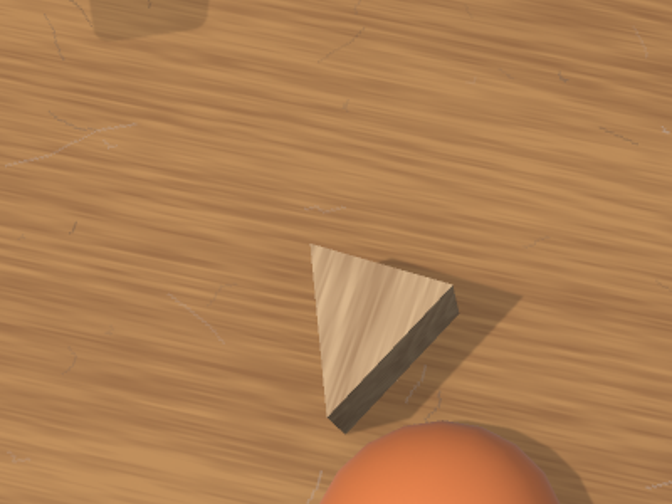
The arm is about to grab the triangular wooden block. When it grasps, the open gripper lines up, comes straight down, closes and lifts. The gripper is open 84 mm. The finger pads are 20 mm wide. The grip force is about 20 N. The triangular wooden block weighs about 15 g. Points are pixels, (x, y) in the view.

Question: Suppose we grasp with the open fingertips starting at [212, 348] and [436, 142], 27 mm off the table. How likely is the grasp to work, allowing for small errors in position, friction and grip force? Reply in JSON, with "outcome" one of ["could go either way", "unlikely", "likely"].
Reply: {"outcome": "could go either way"}
